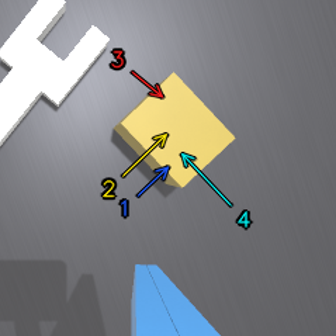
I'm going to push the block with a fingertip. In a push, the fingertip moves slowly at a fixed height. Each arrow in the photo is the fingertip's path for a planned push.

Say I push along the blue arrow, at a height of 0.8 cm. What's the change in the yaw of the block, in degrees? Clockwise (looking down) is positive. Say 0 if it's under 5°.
-16
